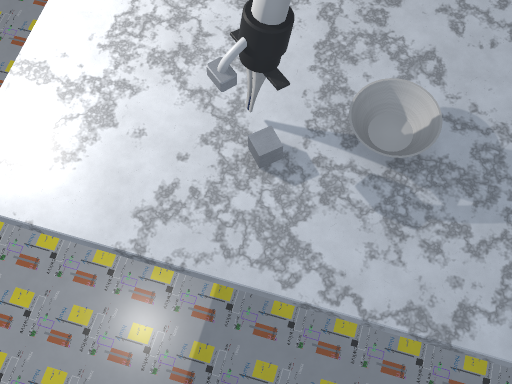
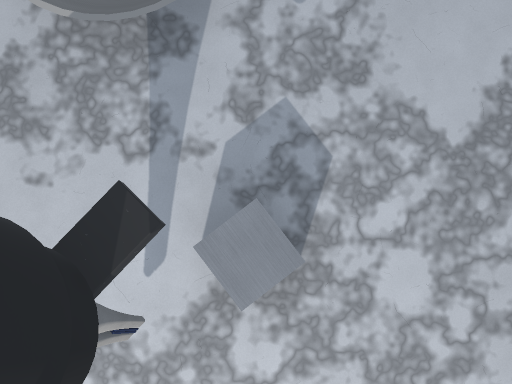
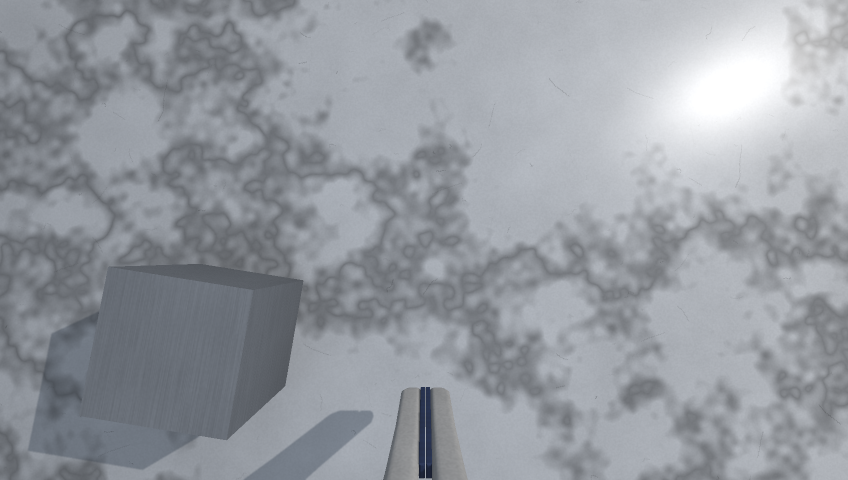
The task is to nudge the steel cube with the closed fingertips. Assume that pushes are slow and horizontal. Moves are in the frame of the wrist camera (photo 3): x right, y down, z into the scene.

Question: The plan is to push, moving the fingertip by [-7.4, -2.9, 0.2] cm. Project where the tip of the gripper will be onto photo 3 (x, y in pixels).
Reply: [202, 302]

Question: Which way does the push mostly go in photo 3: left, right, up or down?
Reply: left

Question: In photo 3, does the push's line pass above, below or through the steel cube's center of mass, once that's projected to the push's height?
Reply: Above it

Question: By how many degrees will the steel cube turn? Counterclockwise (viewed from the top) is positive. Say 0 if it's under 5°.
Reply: 23

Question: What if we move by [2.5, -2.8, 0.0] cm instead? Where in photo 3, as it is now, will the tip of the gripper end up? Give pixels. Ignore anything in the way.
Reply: [501, 307]

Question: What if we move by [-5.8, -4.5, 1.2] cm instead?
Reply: [263, 252]
